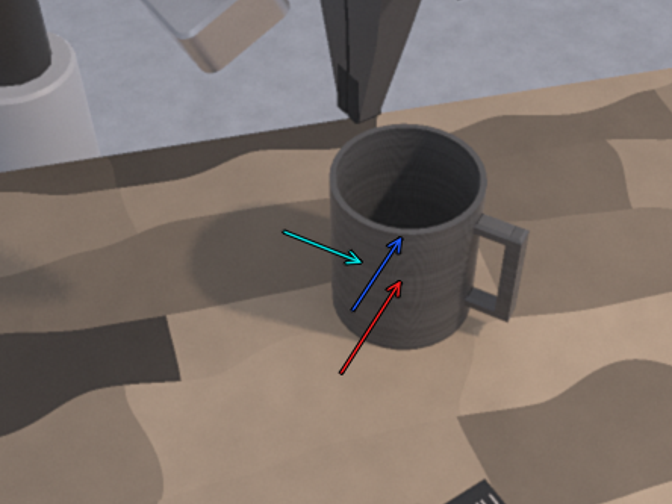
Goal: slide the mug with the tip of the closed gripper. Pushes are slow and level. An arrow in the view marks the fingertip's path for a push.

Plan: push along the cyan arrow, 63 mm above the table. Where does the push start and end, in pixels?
From (284, 231) to (359, 261)

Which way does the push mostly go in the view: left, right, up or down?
right

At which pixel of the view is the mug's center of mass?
(413, 250)

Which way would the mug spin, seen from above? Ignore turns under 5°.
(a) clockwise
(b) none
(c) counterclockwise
c
